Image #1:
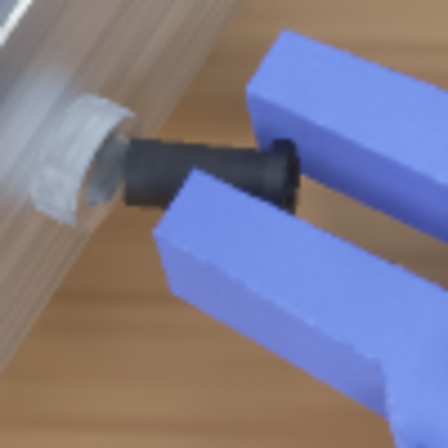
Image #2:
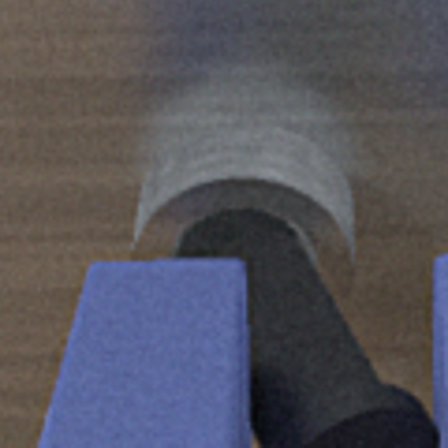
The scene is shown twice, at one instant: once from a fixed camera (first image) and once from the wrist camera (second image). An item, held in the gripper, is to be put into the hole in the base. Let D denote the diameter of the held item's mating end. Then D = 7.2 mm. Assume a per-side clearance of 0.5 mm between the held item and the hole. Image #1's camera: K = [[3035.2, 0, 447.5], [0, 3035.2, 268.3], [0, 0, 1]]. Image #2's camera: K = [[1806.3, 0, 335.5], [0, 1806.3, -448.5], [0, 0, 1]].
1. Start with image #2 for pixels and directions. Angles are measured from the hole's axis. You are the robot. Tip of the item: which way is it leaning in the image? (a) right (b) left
b
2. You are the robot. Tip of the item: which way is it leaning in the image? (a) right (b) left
b
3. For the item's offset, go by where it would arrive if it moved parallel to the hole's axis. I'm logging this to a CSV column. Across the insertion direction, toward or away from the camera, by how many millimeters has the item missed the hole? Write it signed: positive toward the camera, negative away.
1.0
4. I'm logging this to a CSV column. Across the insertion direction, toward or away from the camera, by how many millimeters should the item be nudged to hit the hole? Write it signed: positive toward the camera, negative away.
-1.0
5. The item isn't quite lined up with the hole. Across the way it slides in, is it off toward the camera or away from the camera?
toward
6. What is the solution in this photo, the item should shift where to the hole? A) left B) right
A
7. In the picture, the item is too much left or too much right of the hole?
Too much right
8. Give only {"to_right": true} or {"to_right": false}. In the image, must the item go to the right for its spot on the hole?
{"to_right": false}
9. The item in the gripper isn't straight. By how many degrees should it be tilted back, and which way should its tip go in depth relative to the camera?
3°, tip toward the camera
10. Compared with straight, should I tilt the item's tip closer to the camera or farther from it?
Closer to the camera.
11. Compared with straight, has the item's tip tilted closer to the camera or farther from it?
Farther from the camera.
